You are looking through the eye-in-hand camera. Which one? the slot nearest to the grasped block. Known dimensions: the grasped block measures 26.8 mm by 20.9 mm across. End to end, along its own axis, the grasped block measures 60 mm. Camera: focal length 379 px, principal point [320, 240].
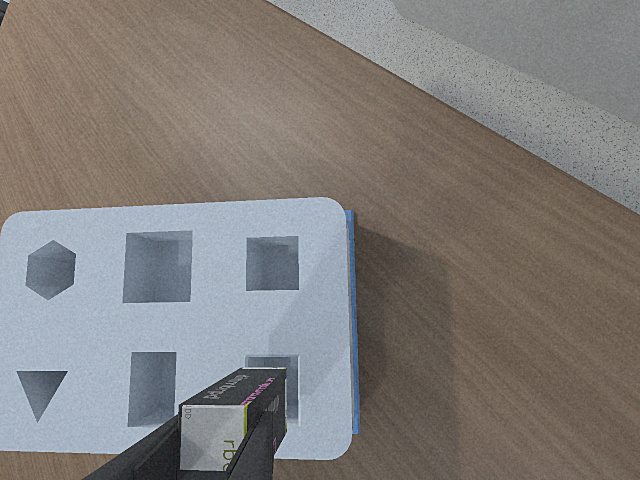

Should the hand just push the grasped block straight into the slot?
Yes. It's lined up and straight, so push it straight in.
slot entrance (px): [272, 390]
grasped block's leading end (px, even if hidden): [263, 399]
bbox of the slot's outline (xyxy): [246, 357, 298, 424]
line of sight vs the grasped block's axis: 20°
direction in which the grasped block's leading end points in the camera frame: [0.11, 0.14, 0.98]
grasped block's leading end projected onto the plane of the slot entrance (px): [272, 390]
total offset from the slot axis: 0.0 mm
